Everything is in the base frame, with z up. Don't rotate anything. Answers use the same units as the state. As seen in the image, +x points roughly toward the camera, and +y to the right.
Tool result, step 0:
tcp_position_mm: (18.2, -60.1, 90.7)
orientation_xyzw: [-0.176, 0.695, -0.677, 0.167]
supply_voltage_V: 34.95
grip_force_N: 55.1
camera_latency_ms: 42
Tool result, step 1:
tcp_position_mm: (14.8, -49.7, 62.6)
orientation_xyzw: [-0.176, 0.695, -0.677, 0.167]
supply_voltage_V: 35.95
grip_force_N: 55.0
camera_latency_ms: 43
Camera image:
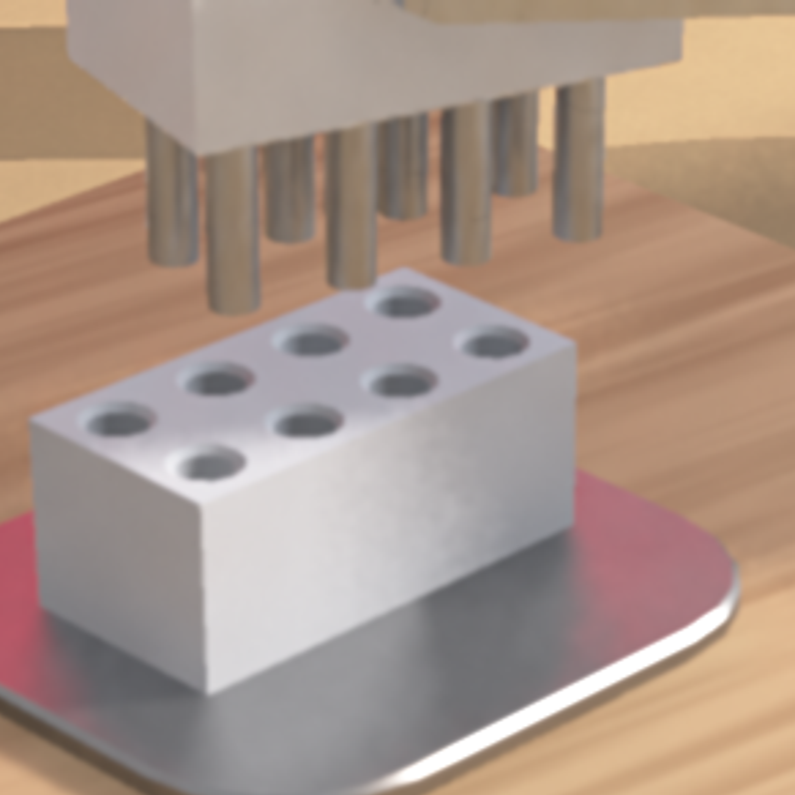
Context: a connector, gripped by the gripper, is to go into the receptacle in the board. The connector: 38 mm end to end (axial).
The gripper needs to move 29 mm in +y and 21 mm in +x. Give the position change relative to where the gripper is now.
(21.0, 29.0, 0.0)
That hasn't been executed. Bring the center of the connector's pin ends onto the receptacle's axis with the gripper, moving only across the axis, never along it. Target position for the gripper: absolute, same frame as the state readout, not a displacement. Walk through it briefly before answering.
Now at (14.8, -49.7, 62.6)
Move by (5.3, -4.4, 0.0)
x: 14.8 + 5.3 = 20.1
y: -49.7 - 4.4 = -54.1
z: 62.6 + 0.0 = 62.6
Answer: (20.1, -54.1, 62.6)
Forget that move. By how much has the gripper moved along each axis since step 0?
(-3.4, 10.4, -28.1)
